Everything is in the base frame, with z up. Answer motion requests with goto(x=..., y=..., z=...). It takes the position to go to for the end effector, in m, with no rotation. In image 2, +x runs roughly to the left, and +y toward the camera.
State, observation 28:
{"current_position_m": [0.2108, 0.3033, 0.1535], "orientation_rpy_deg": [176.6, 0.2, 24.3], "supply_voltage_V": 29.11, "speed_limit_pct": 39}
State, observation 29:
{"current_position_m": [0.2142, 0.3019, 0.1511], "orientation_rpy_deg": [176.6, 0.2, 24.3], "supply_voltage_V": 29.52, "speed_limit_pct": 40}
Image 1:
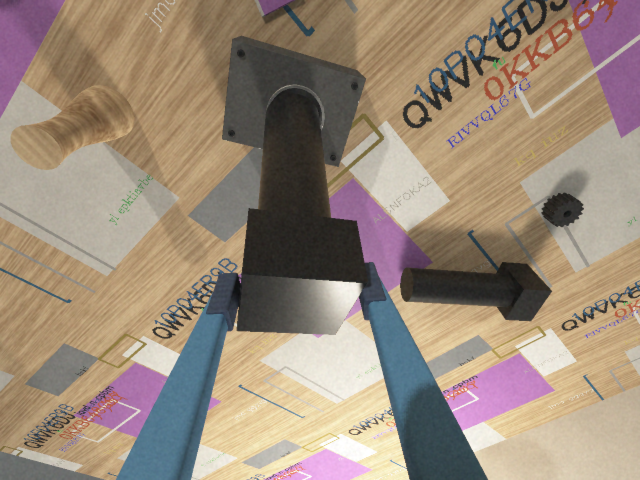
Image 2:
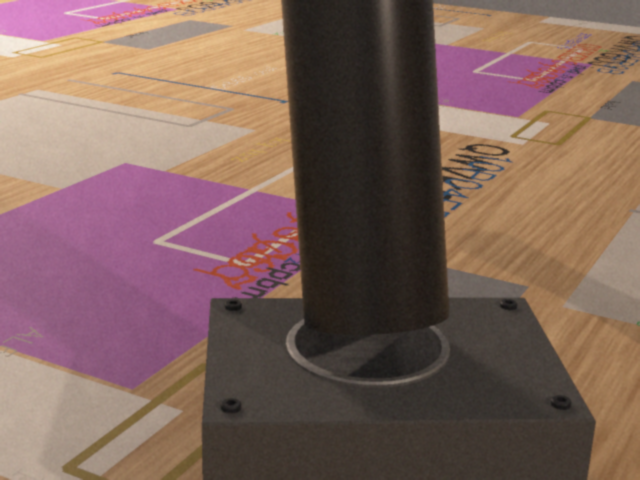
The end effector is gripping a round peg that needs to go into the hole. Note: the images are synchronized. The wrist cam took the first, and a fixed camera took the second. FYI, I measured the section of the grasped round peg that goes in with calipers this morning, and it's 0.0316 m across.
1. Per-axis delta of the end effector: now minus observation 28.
[0.0034, -0.0014, -0.0024]
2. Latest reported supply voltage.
29.52 V
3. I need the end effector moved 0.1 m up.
goto(x=0.2142, y=0.3019, z=0.2511)
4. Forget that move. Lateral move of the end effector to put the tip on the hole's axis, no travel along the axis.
goto(x=0.2158, y=0.3025, z=0.1511)
